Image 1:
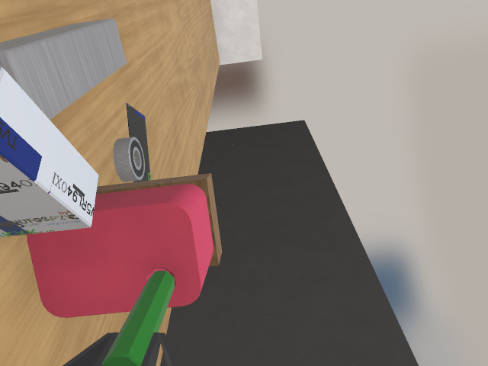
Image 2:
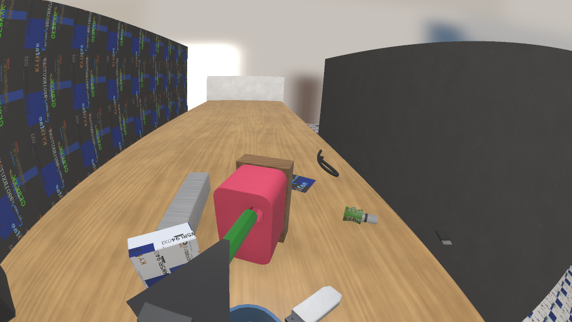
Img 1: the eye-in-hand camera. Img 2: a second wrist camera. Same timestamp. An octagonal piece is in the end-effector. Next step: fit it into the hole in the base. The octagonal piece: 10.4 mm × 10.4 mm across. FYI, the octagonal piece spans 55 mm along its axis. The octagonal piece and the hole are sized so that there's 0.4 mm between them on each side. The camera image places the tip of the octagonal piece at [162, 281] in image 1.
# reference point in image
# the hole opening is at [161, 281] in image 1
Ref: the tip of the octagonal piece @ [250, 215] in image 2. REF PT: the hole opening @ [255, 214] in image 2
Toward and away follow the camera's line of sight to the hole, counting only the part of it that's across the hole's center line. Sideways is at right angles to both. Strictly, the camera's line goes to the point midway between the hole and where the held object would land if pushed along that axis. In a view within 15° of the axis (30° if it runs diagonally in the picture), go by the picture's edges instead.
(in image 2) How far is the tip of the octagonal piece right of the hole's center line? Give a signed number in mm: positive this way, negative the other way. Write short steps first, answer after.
Tip at [250, 215], hole at [255, 214]
Gap along the axis ≈ 4.7 mm
Pushed straight in, it lands at [252, 211]
Its miss has a component of 3.4 px left
Scale that way ≈ 1.39 px/mm
Offset = 3.4 / 1.39 = 2.4 mm
Answer: -2.4
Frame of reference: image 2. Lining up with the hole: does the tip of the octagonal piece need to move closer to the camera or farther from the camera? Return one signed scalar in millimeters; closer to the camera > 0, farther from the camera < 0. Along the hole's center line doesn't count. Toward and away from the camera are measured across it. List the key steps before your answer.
Image 2: tip at [250, 215], hole at [255, 214]
Image 1: tip at [162, 281], hole at [161, 281]
Let g be the gap along the axis, d the offset away from image 2's camera, and s the offset to the right in image 2
s ≈ -2.4 mm
In image 2 it looks 2.3 mm out along the axis: 0.65 g + 0.76 d + 0.01 s = 2.3
In image 1 it looks 0.5 mm across the axis (right is positive): -0.98 d + 0.2 s = 0.5
Solving: g = 4.7 mm, d = -1.0 mm
Answer: -1.0
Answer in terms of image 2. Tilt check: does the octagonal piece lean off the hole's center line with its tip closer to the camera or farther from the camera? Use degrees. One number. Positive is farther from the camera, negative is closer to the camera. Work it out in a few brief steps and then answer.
Tip at [250, 215]
30 mm back along its center line: [232, 240]
If it were straight, that would be at [233, 242]
The difference has a component of 1.6 px closer to the camera
At about 1.05 px/mm, that's 1.6 / 1.05 = 1.5 mm
Its tail end leans asin(1.5 / 30) = 3° that way, so its tip points farther from the camera
Answer: 3
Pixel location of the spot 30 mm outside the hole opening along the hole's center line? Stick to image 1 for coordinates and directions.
[138, 319]
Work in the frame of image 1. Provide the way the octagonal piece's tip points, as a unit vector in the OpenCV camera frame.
[-0.03, -0.16, 0.99]
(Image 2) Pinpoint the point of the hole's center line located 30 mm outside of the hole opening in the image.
[239, 240]
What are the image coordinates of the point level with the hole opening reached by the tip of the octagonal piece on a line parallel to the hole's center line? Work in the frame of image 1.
[164, 277]
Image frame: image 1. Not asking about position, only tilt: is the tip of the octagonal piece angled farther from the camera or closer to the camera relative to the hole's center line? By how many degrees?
Farther, 2 degrees
